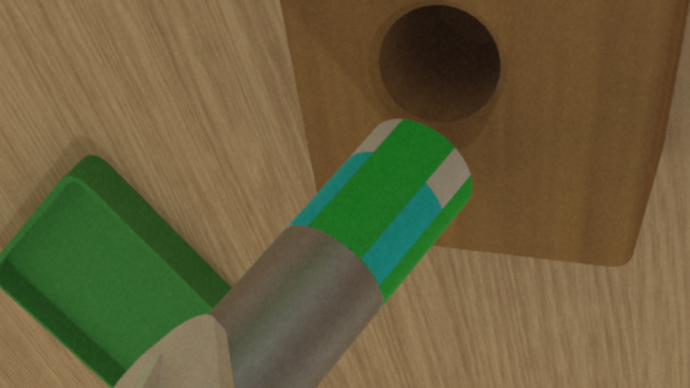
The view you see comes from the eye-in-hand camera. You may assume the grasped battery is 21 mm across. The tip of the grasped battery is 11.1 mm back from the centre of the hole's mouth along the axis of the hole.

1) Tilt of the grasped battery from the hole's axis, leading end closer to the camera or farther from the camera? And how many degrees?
17° closer

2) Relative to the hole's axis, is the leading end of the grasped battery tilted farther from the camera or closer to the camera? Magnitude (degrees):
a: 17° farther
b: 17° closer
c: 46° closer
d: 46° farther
b

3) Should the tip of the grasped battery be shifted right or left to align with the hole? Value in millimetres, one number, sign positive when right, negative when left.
-6.8

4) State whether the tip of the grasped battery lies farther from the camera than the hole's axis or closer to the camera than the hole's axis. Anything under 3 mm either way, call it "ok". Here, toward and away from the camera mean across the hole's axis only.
Farther

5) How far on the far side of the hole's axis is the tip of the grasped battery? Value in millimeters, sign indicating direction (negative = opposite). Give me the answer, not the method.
10.0

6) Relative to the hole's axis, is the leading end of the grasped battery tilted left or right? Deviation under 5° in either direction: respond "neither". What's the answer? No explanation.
Right

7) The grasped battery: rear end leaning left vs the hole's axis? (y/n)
Yes
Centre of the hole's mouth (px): (434, 71)
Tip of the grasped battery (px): (420, 166)
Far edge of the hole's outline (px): (406, 117)
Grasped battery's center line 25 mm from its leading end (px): (337, 263)
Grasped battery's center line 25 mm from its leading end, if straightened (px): (368, 253)
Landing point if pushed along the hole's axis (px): (440, 132)
